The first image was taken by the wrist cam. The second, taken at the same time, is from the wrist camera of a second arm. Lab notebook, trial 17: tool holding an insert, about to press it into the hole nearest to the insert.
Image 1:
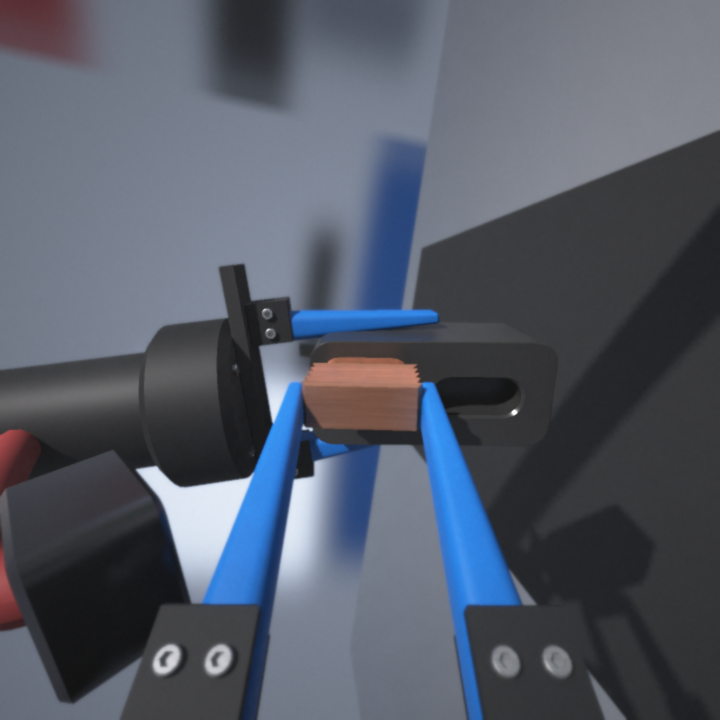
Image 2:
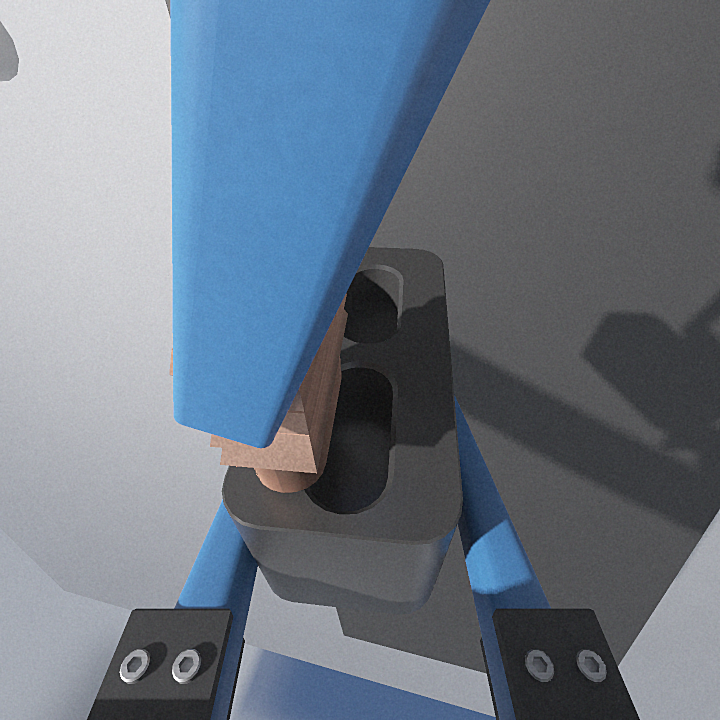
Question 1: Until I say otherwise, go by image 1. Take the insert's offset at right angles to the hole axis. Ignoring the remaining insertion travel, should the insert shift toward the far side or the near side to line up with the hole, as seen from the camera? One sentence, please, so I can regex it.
It should shift toward the far side.

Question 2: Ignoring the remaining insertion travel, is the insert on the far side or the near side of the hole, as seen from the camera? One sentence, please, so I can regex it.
It is on the near side.

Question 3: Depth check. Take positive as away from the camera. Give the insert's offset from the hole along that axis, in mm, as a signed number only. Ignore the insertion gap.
-9.9

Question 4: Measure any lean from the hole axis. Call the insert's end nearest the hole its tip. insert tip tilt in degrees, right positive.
2

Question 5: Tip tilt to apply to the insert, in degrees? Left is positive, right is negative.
+2°

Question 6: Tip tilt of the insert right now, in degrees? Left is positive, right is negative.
-2°
